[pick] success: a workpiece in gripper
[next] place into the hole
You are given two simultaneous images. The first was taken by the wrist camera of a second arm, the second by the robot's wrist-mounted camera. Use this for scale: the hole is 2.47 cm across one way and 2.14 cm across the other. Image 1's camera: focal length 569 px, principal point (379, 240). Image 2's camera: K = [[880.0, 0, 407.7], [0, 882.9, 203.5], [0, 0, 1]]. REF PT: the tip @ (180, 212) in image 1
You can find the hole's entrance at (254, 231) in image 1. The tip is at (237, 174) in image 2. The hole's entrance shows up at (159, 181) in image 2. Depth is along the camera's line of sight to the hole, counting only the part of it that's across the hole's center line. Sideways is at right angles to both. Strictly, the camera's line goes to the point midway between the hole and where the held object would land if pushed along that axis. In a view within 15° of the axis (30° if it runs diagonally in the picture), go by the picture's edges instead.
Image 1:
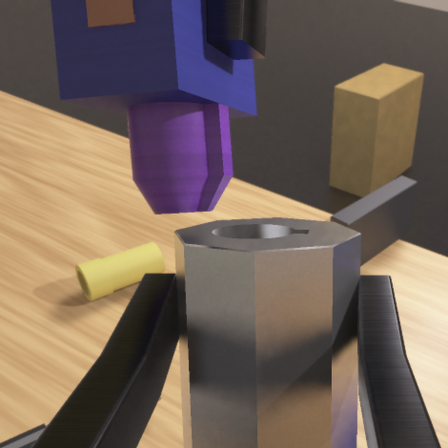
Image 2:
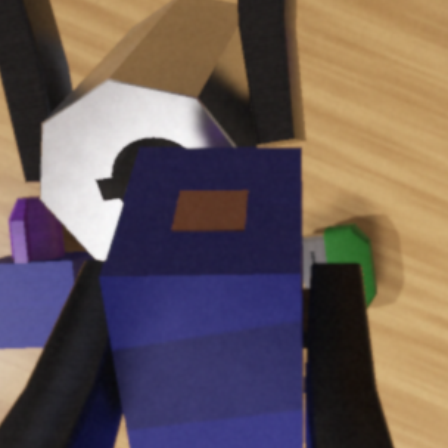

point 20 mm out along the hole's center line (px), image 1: (253, 153)
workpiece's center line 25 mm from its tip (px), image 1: (172, 114)
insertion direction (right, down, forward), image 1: [-0.03, 0.98, 0.19]
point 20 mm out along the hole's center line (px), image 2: (135, 225)
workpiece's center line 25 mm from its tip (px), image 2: (229, 244)
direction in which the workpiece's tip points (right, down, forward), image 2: [-0.09, -0.56, 0.82]
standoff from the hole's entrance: 4.6 mm
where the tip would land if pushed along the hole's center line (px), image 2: (241, 165)
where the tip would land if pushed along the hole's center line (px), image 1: (180, 230)
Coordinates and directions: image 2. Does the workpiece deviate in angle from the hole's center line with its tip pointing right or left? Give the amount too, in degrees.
8 deg left
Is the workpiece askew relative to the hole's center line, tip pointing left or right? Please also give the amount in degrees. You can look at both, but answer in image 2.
8 deg left
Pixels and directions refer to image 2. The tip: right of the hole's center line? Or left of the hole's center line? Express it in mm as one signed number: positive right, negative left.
14.3
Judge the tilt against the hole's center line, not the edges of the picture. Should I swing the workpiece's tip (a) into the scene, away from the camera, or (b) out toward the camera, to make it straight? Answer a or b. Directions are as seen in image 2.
a
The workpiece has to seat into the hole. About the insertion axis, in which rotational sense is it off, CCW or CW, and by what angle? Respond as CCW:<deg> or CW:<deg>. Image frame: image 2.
CW:13
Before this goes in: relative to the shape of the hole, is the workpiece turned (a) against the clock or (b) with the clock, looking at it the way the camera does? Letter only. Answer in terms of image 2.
b
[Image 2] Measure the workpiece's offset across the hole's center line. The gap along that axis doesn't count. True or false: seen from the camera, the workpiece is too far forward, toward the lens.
True
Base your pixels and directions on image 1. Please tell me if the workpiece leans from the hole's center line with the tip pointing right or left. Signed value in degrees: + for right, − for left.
3
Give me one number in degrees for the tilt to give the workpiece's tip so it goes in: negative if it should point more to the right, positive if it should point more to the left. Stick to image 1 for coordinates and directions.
+3°
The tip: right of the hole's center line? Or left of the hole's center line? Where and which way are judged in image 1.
left
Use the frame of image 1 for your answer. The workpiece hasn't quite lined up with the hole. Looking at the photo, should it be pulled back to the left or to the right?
It should be pulled back to the right.
